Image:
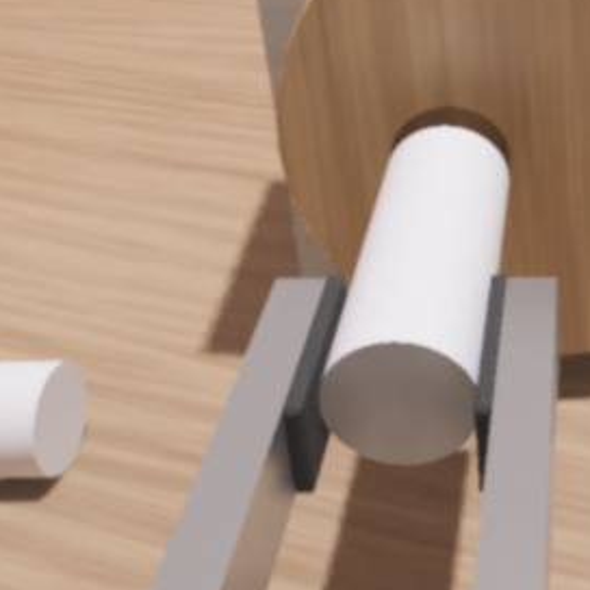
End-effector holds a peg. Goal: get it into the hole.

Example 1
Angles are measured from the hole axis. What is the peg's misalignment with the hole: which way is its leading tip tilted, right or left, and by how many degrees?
Right, 2.9 degrees

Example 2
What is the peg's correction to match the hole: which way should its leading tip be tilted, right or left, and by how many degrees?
Left, 2.9 degrees

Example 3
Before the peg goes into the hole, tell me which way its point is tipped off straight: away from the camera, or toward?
Toward

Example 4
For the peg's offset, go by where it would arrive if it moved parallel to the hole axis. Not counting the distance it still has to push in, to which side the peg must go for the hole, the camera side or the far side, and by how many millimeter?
To the far side, 2.1 mm.
